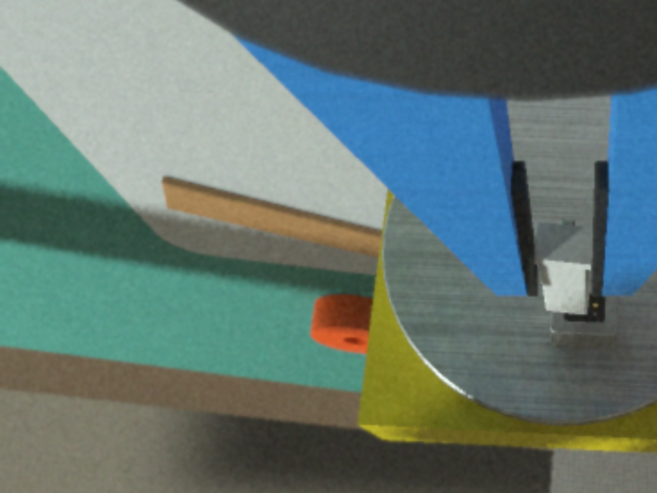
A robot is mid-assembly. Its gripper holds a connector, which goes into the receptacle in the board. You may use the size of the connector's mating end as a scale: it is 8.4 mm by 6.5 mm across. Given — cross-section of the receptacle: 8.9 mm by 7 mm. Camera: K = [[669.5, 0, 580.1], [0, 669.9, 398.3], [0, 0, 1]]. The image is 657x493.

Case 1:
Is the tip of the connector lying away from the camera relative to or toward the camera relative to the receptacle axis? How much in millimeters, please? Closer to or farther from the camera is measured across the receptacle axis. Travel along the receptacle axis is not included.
1.3 mm toward

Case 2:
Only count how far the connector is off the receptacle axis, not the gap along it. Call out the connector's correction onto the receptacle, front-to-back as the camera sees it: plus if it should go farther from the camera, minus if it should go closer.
+1.3 mm

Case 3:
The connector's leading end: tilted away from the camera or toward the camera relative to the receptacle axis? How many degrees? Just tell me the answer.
2° toward

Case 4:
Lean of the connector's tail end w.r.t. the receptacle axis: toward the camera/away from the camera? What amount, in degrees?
2° away

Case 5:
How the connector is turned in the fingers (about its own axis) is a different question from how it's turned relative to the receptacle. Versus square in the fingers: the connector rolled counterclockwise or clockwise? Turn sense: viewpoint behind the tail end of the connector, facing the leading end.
Clockwise

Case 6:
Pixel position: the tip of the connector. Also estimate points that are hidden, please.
(568, 298)

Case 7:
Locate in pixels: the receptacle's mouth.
(584, 306)

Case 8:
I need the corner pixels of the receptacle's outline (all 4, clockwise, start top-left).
(565, 290), (606, 292), (604, 322), (563, 320)

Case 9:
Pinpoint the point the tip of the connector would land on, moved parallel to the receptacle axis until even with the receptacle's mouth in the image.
(568, 312)

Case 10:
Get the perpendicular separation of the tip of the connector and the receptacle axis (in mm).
3.7
